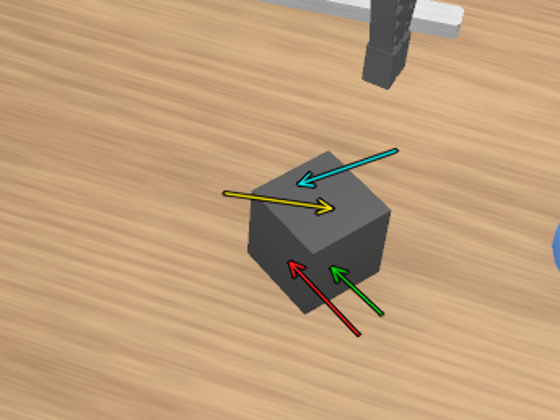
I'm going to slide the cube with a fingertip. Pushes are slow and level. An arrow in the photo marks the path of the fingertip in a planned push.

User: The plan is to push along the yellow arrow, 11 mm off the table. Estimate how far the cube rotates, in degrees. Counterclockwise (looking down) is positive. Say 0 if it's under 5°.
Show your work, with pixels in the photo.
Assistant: The push goes from (225, 193) to (331, 208).
In the photo, it goes mostly right.
The center of mass is at (316, 232). Projected to the push's height, it's at (315, 245).
The push's line passes above the center of mass.
Pushing right, above the center of mass, turns it clockwise.
Answer: -29
